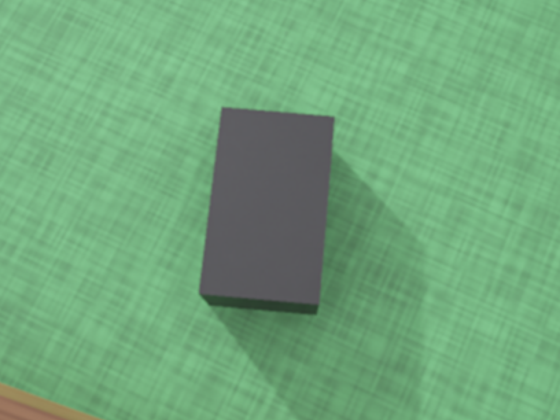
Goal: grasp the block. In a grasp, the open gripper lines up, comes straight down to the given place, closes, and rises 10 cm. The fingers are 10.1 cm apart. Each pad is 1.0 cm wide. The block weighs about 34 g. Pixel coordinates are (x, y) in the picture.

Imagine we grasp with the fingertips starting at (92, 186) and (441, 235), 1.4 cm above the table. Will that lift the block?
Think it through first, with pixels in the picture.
Way in: clear.
The fingers overlap it by 0.7 cm from their tips.
Width at the pads: 3.2 cm
Once gripped, the pads press on it head-on.
Weight: about 34 g
Center of mass: (270, 213), 0.1 cm horizontally from the middle of where it's gripped
The pads can hold that.
Answer: Yes
